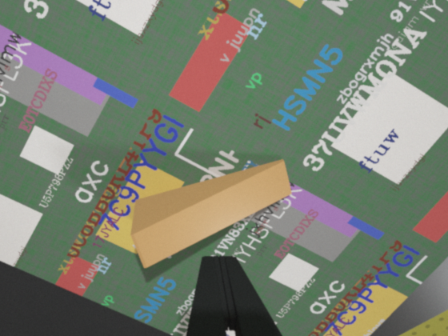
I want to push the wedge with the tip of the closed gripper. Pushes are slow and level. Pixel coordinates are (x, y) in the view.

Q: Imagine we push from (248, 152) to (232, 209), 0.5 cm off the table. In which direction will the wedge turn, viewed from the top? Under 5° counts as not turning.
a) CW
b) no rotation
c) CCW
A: a
